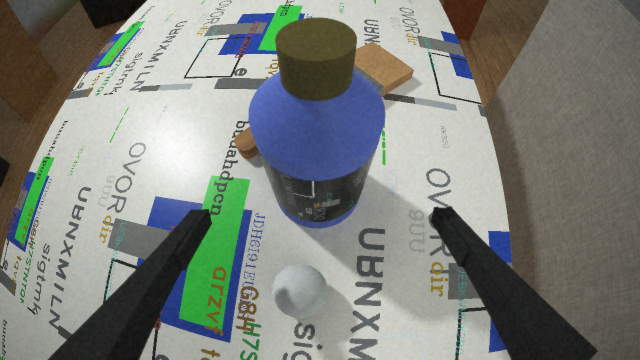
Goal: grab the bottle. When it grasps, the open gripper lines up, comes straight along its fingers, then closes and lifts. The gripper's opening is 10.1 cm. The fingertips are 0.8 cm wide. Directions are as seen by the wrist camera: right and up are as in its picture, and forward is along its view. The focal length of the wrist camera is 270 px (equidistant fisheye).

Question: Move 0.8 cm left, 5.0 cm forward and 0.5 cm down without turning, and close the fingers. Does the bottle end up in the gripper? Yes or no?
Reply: No

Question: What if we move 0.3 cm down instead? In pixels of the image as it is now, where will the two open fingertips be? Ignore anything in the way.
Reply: (211, 222) and (431, 220)

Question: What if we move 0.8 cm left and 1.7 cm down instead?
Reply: (197, 250) and (414, 250)

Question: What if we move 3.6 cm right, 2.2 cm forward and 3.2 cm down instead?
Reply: (294, 270) and (468, 260)

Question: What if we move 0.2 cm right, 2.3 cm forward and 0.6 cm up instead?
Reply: (231, 199) and (418, 197)

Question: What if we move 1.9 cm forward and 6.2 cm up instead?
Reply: (227, 96) and (414, 95)

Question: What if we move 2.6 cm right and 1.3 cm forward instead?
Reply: (271, 213) and (465, 209)

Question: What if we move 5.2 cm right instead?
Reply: (324, 218) and (515, 209)

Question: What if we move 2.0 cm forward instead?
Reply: (225, 211) and (416, 209)
